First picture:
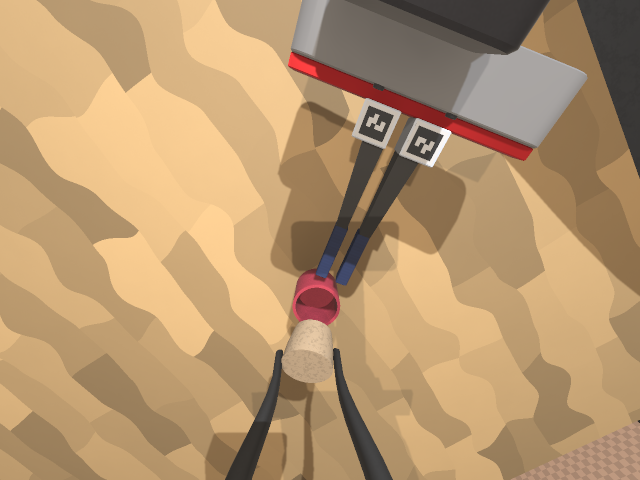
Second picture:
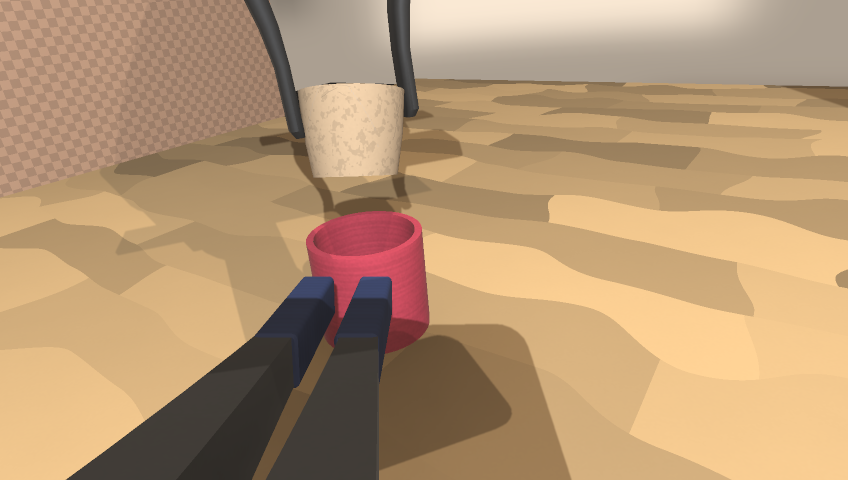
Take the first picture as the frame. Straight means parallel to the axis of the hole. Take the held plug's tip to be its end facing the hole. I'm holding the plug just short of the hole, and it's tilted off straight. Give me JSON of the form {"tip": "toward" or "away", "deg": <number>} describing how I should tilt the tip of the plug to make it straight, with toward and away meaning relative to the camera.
{"tip": "away", "deg": 15}
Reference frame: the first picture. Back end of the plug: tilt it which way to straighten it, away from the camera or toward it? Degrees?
Toward the camera, 15°
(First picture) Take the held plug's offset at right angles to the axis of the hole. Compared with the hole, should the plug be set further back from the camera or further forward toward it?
Further forward
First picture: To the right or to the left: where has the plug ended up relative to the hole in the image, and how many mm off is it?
To the left, 1.9 mm
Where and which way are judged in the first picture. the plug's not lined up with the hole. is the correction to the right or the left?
to the right
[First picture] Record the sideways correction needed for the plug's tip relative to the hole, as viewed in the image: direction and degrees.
Left, 8°
